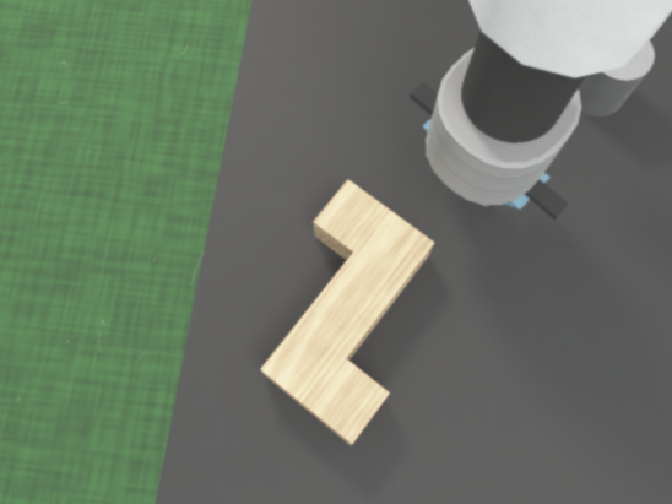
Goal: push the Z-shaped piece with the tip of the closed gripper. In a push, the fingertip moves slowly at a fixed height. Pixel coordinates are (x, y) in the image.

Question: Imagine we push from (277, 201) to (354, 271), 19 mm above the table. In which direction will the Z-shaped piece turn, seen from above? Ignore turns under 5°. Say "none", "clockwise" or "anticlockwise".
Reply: clockwise
